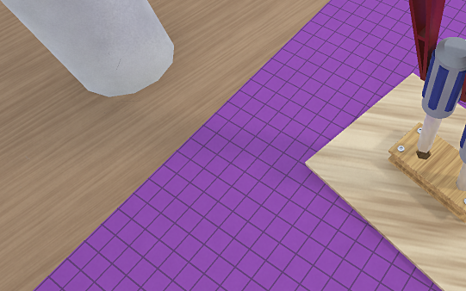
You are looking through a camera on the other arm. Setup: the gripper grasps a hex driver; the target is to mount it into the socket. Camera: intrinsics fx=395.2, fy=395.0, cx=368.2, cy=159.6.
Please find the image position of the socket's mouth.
(423, 153)
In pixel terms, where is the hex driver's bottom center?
(423, 147)
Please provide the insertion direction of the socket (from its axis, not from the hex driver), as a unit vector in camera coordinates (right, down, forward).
[0.03, 0.50, 0.87]
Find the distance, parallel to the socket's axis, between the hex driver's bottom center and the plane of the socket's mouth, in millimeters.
5.3 mm
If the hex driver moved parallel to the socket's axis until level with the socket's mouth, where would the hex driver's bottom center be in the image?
(423, 151)
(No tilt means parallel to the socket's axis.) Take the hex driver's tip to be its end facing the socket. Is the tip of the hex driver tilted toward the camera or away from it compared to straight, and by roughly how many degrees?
Away from the camera, 3°
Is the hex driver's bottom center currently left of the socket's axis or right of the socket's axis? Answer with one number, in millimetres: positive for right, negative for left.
-0.5
